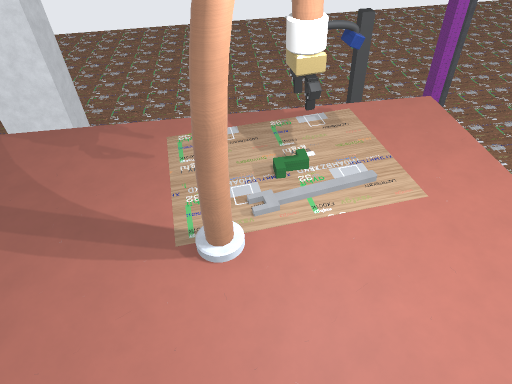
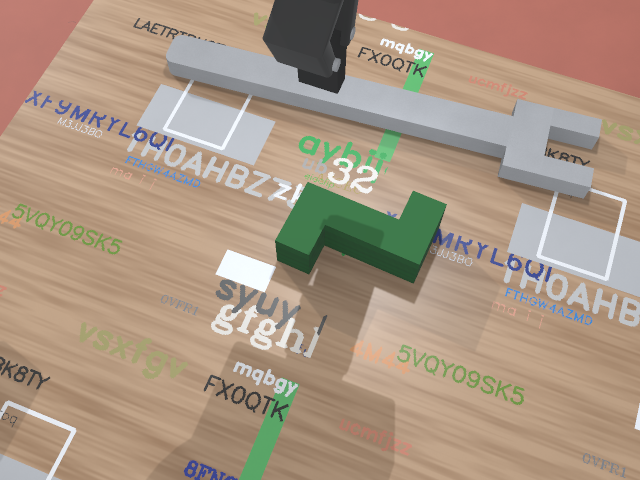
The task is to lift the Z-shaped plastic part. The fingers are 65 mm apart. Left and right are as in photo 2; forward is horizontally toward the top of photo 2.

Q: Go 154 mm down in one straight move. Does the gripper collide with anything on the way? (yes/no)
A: yes
